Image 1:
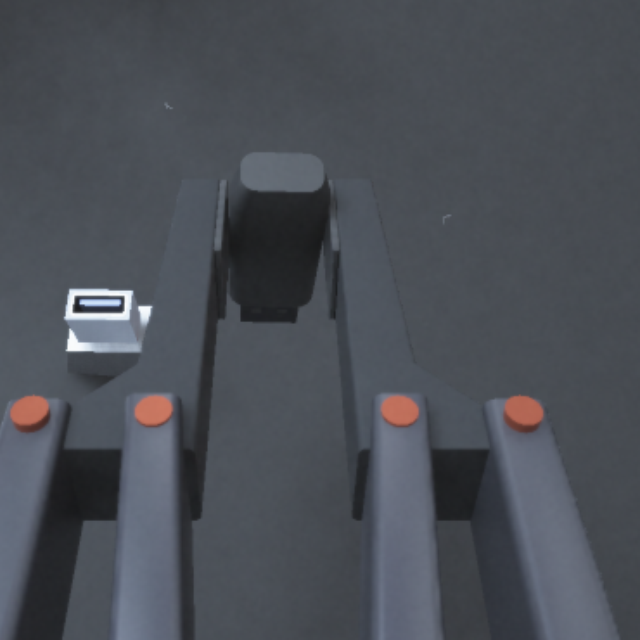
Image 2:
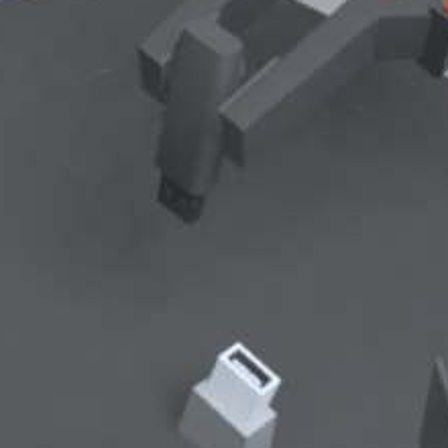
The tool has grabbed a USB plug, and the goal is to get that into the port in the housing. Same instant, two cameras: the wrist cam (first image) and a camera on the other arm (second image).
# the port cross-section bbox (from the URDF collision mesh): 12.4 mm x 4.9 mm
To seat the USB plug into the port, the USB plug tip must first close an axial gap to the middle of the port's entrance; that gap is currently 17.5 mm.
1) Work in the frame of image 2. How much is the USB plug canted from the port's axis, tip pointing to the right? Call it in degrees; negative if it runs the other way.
4

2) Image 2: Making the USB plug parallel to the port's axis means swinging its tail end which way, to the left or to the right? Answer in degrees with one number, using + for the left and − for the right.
-4

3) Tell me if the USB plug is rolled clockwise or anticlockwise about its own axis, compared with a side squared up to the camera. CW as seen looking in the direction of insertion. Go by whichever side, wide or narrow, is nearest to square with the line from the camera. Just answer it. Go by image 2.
Clockwise

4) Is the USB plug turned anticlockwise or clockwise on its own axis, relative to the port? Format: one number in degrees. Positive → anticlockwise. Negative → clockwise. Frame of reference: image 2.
1

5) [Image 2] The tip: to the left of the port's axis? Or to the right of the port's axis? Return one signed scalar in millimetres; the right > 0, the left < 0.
-31.6

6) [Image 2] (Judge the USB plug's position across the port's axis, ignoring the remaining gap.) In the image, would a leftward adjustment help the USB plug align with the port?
No

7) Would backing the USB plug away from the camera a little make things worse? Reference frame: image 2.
Yes

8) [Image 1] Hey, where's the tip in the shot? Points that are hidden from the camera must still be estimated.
[268, 313]

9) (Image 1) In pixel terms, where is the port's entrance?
[98, 304]

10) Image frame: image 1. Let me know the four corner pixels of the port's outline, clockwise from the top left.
[74, 294], [126, 295], [123, 314], [71, 313]

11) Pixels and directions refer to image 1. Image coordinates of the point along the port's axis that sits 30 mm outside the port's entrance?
[71, 243]

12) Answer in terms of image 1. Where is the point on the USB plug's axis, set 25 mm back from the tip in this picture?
[274, 254]

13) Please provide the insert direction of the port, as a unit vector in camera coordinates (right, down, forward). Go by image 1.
[0.00, 0.48, 0.87]

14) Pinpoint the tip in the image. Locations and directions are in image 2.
[178, 209]

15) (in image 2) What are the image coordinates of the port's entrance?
[249, 368]

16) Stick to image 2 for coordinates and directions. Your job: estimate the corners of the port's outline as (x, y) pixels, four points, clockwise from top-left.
[226, 357], [238, 349], [273, 379], [261, 388]

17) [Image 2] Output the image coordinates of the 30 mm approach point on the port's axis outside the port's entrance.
[284, 291]

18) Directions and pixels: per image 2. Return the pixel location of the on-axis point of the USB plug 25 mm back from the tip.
[194, 132]

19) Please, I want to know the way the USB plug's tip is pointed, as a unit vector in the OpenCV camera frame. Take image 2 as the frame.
[-0.15, 0.56, 0.81]

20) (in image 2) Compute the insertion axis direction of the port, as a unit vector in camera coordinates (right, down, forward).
[-0.22, 0.55, 0.81]

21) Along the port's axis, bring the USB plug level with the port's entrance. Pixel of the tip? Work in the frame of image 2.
[164, 256]

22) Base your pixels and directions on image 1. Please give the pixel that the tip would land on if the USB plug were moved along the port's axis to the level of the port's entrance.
[268, 344]
